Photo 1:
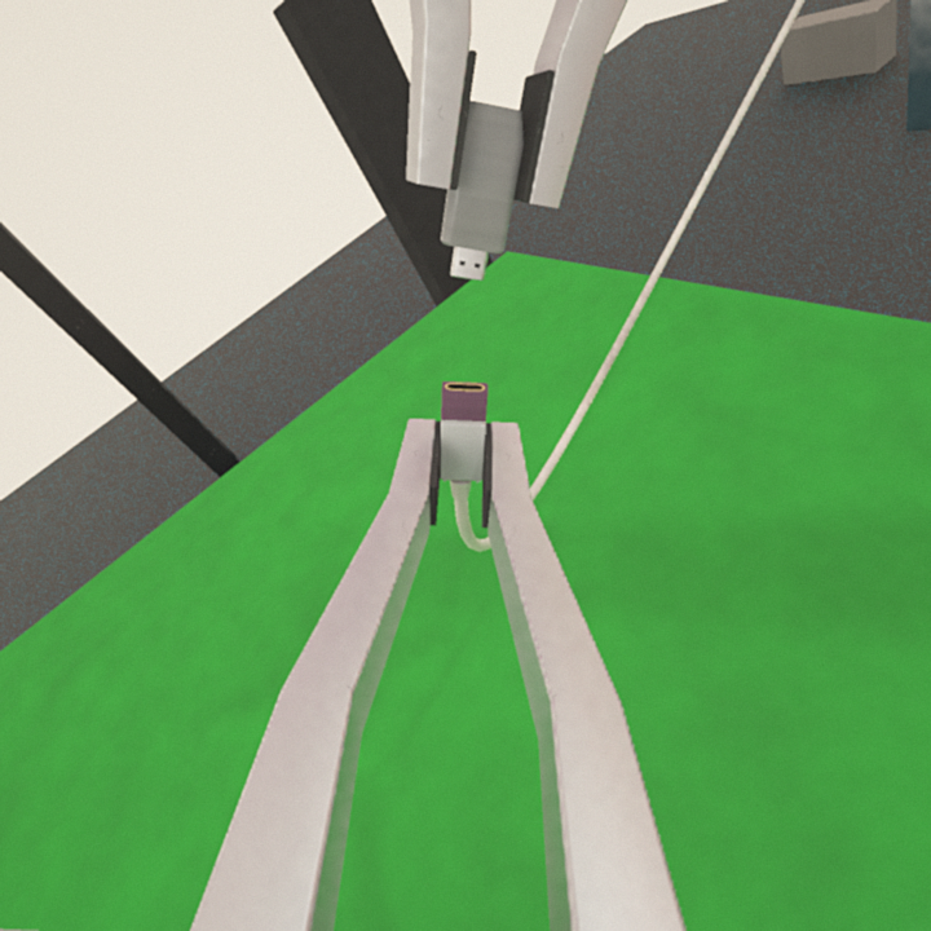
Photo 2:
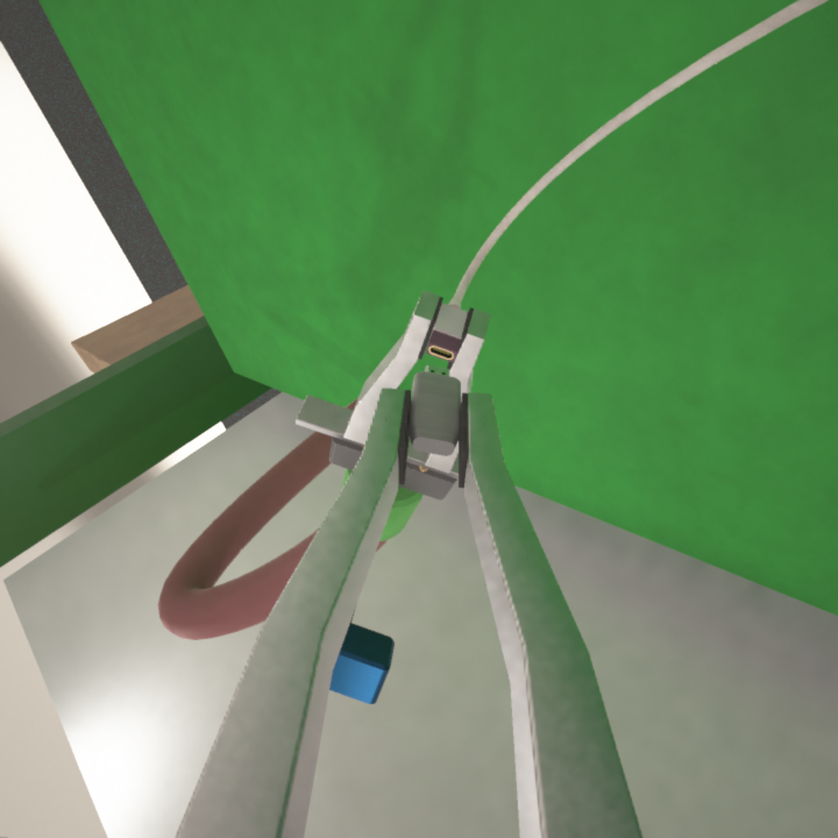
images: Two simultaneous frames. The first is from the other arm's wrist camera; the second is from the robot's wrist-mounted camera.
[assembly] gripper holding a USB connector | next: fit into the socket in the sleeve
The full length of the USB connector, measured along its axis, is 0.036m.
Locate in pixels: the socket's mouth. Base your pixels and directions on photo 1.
(464, 387)
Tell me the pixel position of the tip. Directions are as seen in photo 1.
(467, 277)
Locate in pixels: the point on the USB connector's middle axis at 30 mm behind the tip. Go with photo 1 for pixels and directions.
(489, 137)
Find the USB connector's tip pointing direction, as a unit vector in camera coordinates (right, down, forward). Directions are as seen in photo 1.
[-0.16, 0.88, 0.45]
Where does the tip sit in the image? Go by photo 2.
(437, 369)
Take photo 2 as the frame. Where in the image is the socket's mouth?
(441, 352)
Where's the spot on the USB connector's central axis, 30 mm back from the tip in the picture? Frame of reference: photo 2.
(434, 431)
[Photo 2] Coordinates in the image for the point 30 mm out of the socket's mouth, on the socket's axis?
(425, 408)
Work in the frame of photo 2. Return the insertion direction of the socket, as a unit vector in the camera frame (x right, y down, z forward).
[0.21, -0.71, 0.67]
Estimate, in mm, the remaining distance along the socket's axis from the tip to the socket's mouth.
23.2 mm
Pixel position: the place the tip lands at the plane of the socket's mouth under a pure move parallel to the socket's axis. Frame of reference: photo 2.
(449, 327)
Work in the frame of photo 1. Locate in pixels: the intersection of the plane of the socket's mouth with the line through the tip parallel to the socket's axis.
(463, 366)
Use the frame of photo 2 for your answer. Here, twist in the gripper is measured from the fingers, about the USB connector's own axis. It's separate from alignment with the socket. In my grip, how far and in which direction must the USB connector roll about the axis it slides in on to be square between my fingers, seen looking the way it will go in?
10.3° counterclockwise
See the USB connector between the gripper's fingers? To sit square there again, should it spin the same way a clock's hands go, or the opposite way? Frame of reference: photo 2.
It should spin the opposite way to a clock's hands, by 10.3°.
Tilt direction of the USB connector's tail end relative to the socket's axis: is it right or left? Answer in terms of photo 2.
right
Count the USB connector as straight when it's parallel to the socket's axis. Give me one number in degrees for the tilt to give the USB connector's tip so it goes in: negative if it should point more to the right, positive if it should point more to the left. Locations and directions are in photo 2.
-7.6°
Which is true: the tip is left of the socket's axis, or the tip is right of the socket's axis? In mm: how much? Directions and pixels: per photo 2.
right, 0.4 mm
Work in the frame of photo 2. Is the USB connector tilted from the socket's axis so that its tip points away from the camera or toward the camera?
away
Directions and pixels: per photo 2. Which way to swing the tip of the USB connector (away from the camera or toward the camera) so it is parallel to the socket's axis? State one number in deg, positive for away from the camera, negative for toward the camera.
-6.7
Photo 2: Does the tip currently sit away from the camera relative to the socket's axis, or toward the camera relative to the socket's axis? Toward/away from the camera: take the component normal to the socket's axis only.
toward
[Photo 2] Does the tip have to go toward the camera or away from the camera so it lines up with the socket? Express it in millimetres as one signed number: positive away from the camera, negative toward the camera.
12.5
